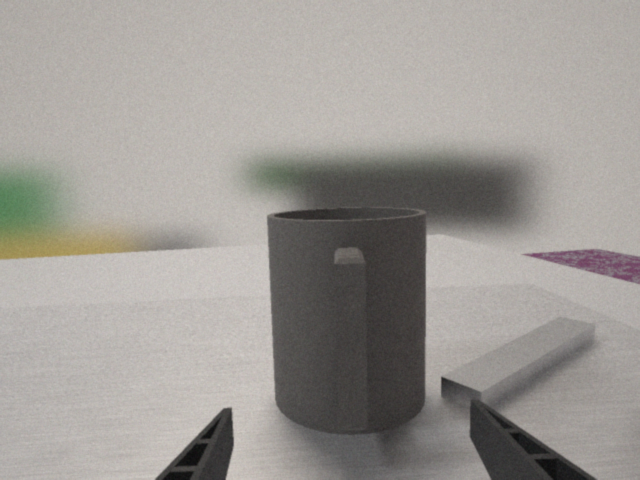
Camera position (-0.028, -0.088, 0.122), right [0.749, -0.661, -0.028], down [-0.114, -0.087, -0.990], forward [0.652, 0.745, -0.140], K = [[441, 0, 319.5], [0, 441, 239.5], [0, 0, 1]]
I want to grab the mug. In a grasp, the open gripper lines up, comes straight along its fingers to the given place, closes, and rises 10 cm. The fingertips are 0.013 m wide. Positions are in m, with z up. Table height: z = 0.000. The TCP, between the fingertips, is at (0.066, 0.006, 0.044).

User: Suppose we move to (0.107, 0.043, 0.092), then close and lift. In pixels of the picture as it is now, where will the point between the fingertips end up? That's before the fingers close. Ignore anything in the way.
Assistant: (354, 247)

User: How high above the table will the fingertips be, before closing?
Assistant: 0.092 m

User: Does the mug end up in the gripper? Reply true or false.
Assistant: true

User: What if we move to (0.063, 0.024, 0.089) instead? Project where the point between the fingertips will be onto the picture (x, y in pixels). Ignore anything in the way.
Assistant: (306, 276)

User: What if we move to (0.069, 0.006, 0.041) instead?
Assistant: (360, 426)

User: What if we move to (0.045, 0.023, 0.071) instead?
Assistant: (262, 346)

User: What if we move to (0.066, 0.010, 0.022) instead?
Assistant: (345, 479)
